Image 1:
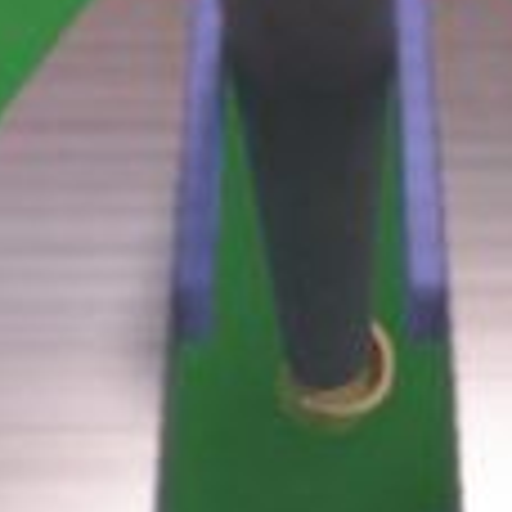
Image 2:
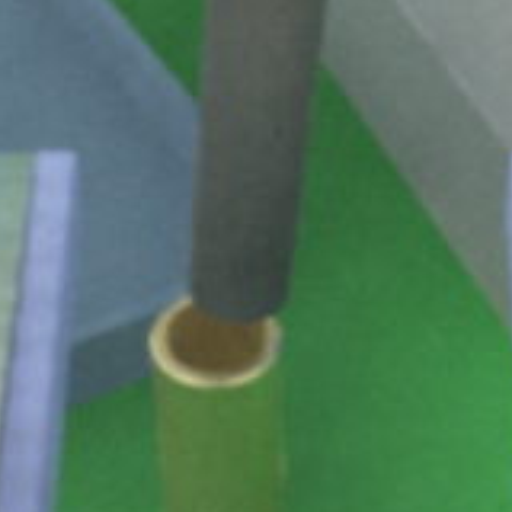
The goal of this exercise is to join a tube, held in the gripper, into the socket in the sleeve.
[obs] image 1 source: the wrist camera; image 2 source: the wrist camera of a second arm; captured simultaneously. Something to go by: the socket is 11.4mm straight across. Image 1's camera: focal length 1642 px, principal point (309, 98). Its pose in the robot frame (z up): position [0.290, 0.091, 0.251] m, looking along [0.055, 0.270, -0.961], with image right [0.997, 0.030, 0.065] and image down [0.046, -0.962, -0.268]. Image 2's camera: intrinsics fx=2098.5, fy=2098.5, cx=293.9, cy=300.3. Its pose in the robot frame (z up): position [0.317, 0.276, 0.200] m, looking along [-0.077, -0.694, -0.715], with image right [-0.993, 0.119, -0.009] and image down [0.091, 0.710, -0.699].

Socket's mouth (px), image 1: (341, 362)
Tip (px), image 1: (326, 346)
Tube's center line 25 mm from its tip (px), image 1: (324, 305)
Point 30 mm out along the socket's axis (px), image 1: (363, 332)
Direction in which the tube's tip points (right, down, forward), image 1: [0.02, 0.33, 0.94]
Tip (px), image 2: (238, 284)
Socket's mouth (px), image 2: (216, 335)
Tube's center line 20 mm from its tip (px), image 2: (251, 152)
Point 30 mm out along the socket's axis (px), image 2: (205, 130)
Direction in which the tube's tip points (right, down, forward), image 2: [-0.09, 0.66, 0.75]
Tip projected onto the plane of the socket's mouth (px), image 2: (241, 339)
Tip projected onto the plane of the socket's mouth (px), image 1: (322, 354)
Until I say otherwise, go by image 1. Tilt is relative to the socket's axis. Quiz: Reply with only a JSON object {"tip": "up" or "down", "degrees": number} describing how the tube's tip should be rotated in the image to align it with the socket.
{"tip": "up", "degrees": 4}
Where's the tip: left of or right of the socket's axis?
Left
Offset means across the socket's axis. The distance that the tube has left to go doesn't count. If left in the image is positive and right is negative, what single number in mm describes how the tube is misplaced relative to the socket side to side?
+2.6 mm
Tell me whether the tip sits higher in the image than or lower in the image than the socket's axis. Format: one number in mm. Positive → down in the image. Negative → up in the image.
-1.0
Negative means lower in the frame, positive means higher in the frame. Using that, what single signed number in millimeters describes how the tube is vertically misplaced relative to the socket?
+1.0 mm
